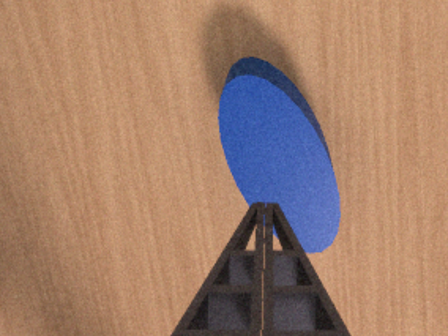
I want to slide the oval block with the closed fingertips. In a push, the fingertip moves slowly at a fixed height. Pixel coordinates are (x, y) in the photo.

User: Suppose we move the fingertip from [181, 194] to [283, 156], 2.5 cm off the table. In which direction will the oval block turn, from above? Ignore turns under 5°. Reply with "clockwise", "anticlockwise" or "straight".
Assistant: straight
